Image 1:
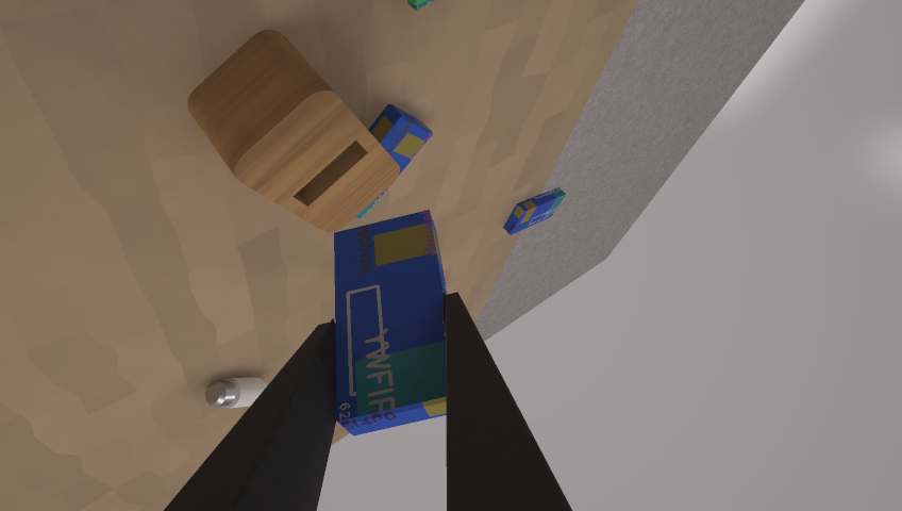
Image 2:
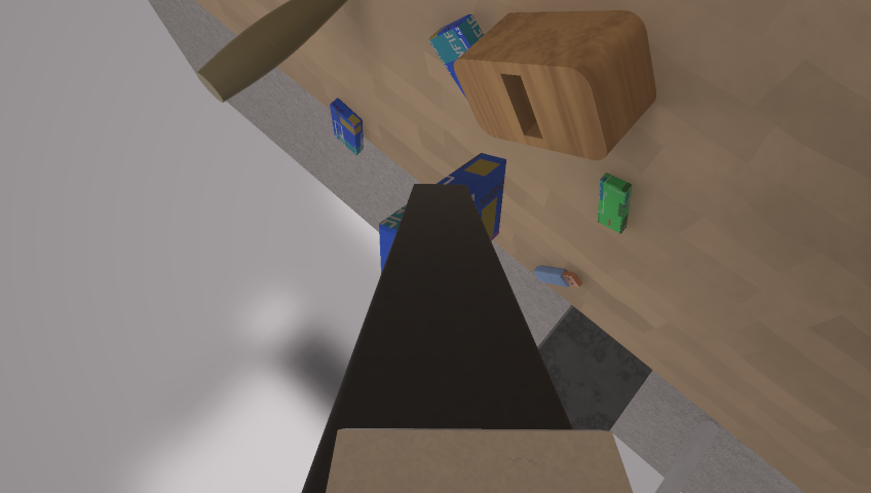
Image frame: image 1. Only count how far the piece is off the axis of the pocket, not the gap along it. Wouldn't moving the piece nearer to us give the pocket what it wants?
No
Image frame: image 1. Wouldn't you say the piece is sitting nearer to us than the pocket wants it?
Yes
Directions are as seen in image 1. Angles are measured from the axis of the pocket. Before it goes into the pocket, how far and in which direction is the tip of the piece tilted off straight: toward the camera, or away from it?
18° away from the camera
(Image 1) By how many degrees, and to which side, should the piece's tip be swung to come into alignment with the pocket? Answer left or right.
25 degrees, left
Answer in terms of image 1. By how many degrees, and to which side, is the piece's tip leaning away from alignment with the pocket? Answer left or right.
25 degrees, right
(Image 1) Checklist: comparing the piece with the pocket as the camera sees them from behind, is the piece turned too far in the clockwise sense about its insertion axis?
Yes
